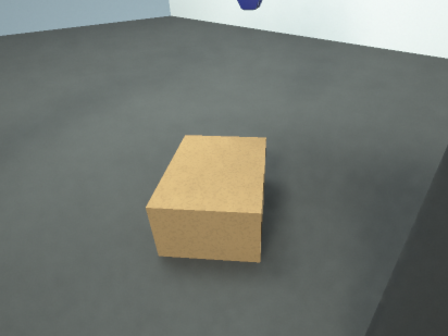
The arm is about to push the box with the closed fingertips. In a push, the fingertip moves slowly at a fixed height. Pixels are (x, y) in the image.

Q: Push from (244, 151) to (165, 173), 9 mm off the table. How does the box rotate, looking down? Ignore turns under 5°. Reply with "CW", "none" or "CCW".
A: CCW
